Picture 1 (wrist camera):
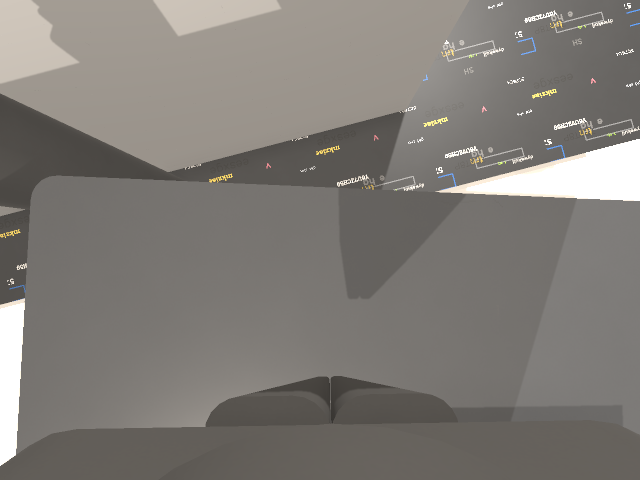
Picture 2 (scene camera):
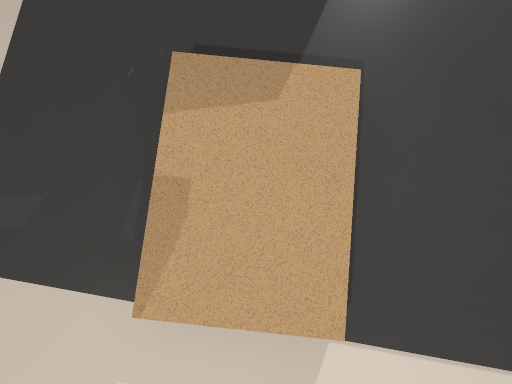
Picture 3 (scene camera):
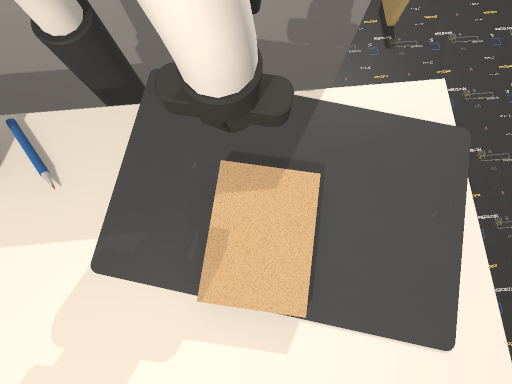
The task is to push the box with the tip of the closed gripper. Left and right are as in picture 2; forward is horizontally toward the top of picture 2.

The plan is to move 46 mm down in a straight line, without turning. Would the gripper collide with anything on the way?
Yes.
